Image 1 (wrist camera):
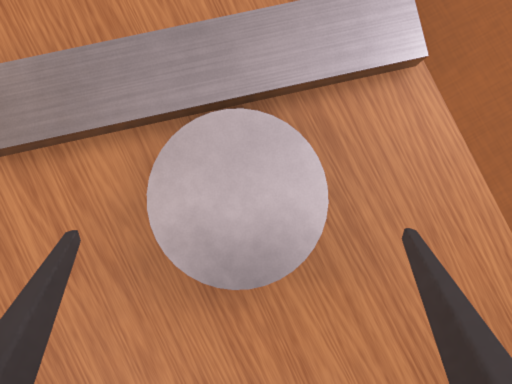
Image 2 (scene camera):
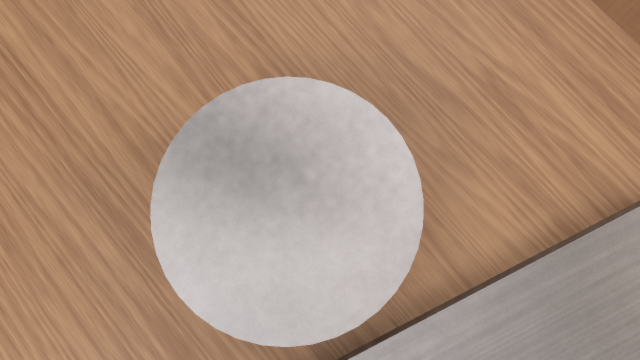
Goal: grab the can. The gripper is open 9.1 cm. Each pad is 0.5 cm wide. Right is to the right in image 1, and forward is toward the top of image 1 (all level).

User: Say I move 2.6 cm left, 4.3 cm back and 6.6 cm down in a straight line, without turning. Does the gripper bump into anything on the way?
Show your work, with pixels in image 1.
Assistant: Path of the gripper's tip: [242, 234] to [179, 330]
Height above the table: 12.0 cm to 5.4 cm
Nothing is in the way.
Answer: No
